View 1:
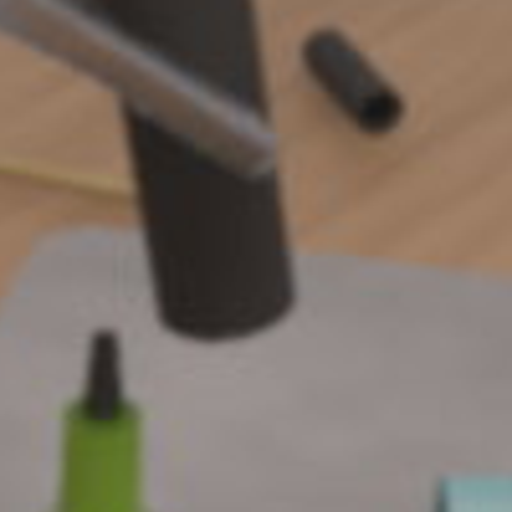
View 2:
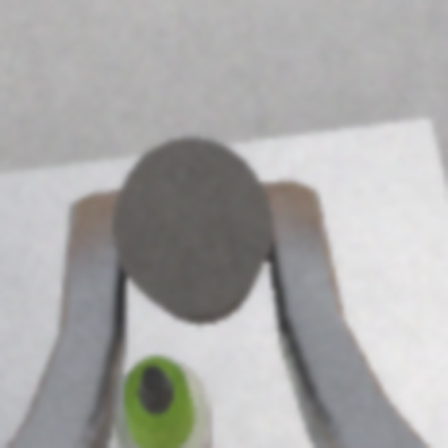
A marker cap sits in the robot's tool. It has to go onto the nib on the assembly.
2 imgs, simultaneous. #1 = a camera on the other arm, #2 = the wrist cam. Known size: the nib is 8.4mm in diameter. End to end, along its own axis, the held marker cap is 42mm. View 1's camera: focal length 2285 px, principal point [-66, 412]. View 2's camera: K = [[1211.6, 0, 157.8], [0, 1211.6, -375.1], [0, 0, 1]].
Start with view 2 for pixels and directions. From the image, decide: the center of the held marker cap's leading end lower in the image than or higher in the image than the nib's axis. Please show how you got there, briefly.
Bottom at [200, 257], nib at [152, 377]
Gap along the axis ≈ 5.2 mm
Pushed straight on, it lands at [200, 270]
Its miss has a component of 105.9 px toward the top of the picture
Scale that way ≈ 10.21 px/mm
Offset = 105.9 / 10.21 = 10.4 mm
=> Higher
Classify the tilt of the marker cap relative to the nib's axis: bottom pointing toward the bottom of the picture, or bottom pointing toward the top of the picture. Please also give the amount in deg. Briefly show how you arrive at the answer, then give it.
Bottom at [200, 257]
30 mm back along its center line: [195, 235]
If it were straight, that would be at [195, 165]
The difference has a component of 68.0 px toward the bottom of the picture
At about 11.73 px/mm, that's 68.0 / 11.73 = 5.8 mm
Its rear end leans asin(5.8 / 30) = 11° that way, so its bottom points toward the top of the picture
=> Up, 11°
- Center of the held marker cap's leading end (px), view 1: [227, 307]
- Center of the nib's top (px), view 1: [105, 335]
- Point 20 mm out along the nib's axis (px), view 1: [111, 142]
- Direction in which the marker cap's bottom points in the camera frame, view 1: [0.20, 0.84, 0.51]
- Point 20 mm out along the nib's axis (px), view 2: [143, 333]
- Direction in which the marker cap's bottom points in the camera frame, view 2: [0.04, 0.51, 0.86]
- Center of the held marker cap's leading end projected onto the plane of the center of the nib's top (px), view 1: [224, 356]
